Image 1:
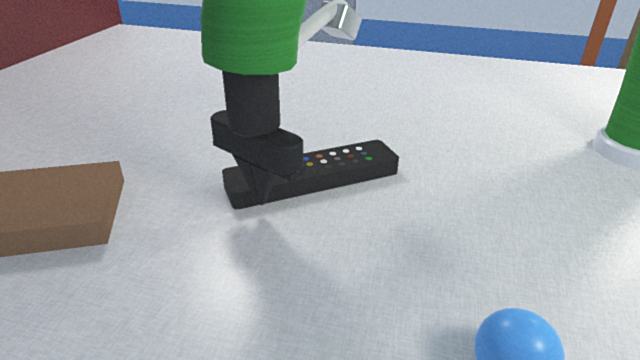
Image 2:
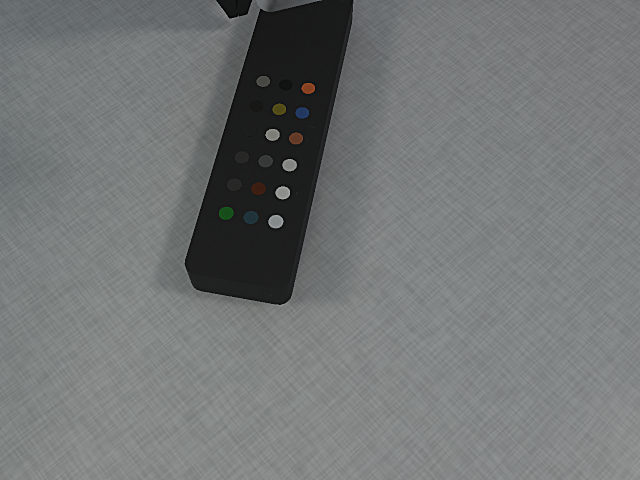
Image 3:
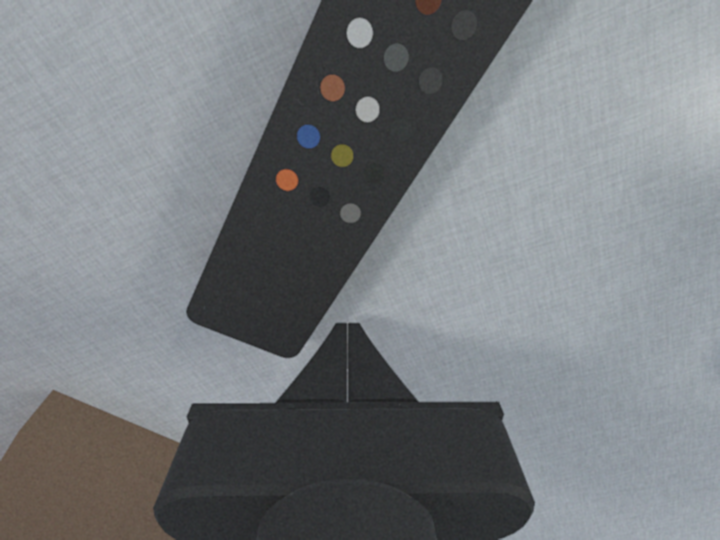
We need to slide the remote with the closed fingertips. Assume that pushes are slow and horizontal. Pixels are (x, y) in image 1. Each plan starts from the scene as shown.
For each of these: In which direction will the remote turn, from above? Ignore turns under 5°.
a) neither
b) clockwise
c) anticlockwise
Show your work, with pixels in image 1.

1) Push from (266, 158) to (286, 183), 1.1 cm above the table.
Center of mass: (313, 171)
Looking along the push, its line passes 3.5 cm right of the center of mass.
Pushing on the right turns it counterclockwise.
Answer: c

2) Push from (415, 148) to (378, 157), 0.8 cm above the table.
Center of mass: (313, 171)
The line of the push goes through the center of mass.
That leaves almost no lever to turn it.
Answer: a
